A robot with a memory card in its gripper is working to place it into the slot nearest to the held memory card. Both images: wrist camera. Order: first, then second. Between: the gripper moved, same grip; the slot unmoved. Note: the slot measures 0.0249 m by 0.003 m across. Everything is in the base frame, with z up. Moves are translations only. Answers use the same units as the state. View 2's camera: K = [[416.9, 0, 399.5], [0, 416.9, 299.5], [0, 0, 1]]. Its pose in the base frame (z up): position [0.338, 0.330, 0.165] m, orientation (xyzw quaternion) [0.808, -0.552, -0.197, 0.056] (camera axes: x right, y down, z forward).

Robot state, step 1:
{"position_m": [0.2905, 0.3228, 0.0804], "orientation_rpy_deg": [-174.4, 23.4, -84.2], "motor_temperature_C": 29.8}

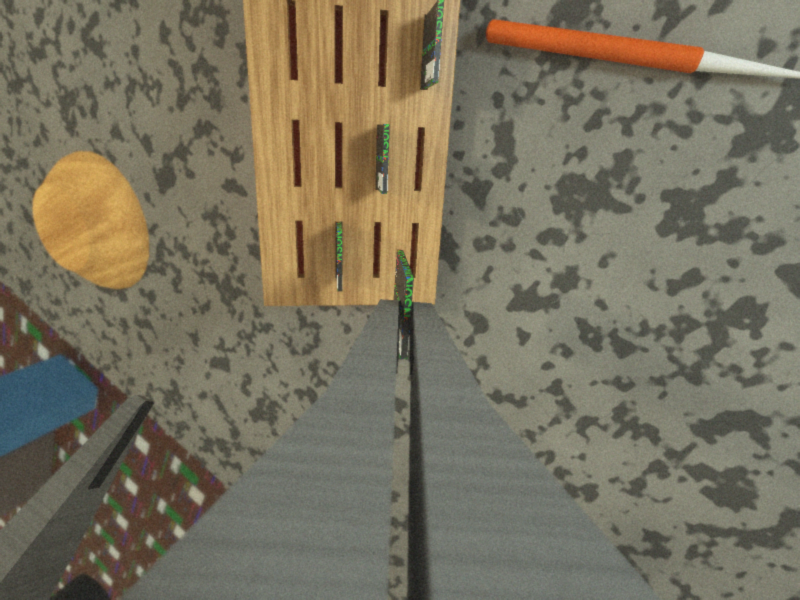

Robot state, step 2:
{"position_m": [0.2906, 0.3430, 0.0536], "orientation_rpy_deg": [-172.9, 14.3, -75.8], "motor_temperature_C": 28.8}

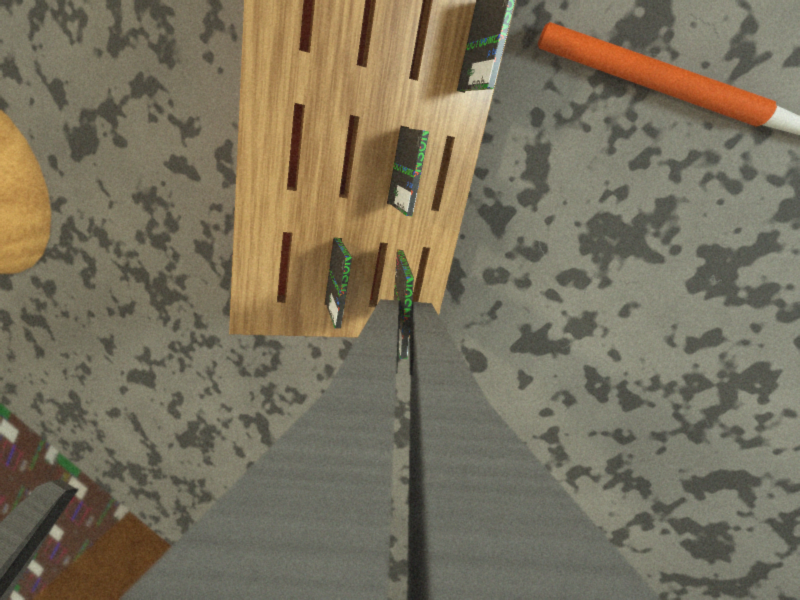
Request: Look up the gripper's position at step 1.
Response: [0.2905, 0.3228, 0.0804]

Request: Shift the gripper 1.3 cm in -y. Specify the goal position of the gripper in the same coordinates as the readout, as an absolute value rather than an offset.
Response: [0.2906, 0.3300, 0.0536]

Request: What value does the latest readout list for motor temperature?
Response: 28.8 C
